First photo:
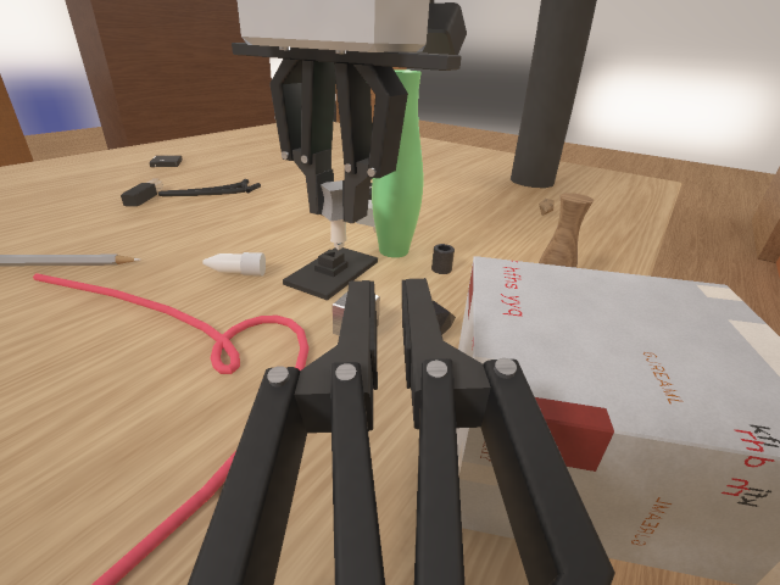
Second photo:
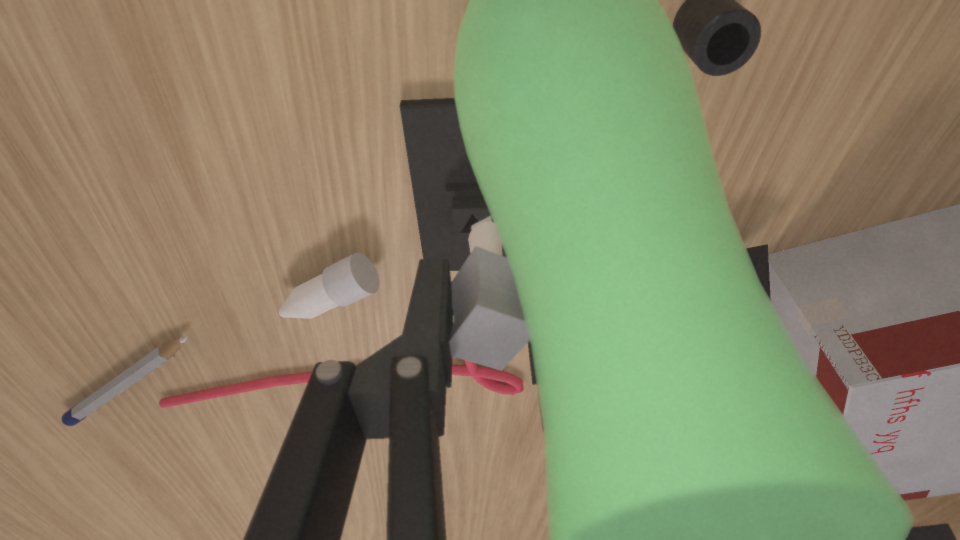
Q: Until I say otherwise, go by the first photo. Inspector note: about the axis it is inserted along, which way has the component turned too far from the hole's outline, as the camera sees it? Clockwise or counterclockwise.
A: clockwise
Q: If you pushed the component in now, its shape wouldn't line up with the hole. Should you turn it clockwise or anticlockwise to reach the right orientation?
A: Turn it anticlockwise.
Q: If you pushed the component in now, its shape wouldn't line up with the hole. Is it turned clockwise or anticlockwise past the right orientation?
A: It's turned clockwise past it.
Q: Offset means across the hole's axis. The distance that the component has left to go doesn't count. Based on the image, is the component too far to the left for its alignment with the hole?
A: No
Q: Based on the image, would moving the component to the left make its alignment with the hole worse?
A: No
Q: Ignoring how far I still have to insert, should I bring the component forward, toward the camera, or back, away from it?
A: I should bring it forward.
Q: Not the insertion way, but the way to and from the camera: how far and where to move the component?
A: 1.1 mm closer to the camera
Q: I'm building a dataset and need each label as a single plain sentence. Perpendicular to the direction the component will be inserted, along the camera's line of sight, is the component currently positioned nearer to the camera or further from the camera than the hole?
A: It is positioned further from the camera.
